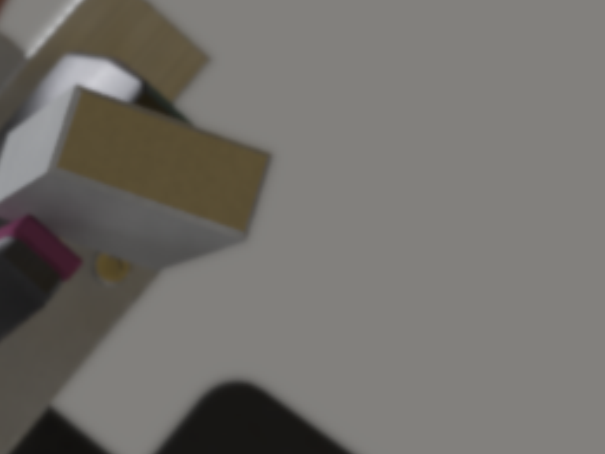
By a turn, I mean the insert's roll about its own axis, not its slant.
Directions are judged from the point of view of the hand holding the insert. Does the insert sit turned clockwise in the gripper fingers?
yes
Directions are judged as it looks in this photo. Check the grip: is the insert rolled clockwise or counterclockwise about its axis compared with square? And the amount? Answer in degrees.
23 degrees counterclockwise
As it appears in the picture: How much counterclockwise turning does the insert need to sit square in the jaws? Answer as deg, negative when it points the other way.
-23
